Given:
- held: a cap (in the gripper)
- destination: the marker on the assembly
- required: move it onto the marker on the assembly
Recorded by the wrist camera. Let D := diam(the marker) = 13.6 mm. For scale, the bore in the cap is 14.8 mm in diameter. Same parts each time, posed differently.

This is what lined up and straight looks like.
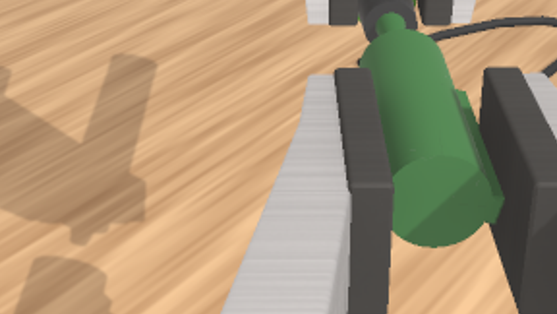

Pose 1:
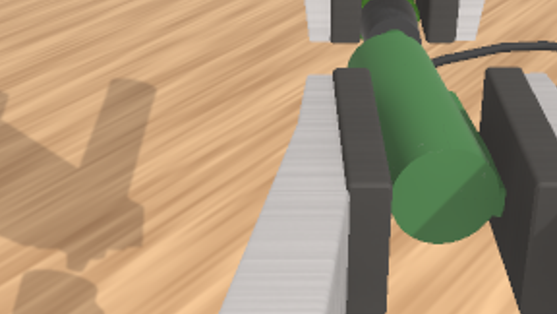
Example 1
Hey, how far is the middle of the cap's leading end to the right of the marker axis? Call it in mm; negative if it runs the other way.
-2.7
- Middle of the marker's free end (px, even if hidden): (398, 60)

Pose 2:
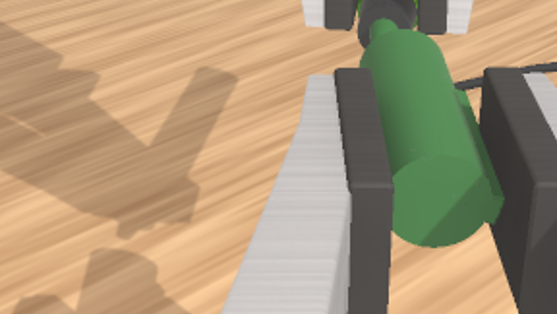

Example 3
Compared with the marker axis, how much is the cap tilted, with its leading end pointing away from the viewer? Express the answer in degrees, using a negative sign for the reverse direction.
-1.1

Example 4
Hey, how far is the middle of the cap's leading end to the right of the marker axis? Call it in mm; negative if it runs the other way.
5.2
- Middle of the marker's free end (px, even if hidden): (380, 47)

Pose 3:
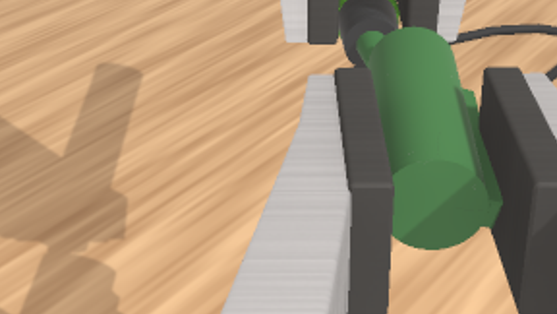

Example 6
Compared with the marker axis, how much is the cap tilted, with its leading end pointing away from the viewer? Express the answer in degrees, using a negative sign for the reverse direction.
-0.7

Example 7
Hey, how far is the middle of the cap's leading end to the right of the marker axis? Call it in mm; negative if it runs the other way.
7.0
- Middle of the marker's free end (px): (376, 63)

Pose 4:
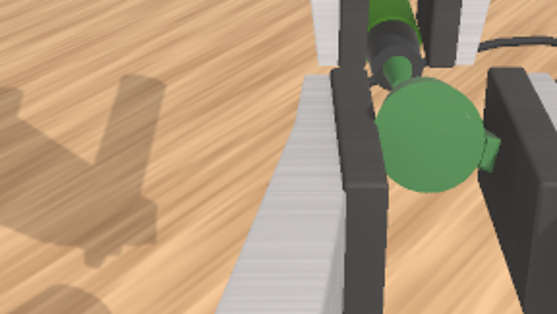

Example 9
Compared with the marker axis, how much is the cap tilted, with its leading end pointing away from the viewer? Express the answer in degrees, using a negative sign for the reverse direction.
26.5

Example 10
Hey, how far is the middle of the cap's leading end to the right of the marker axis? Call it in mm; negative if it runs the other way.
2.6
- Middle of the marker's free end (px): (401, 86)

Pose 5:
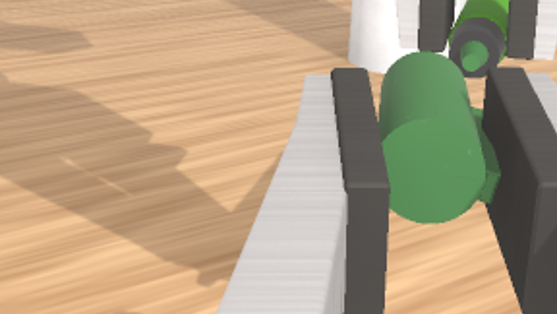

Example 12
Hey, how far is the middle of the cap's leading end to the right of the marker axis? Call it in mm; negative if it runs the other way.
-7.3
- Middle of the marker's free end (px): (470, 63)
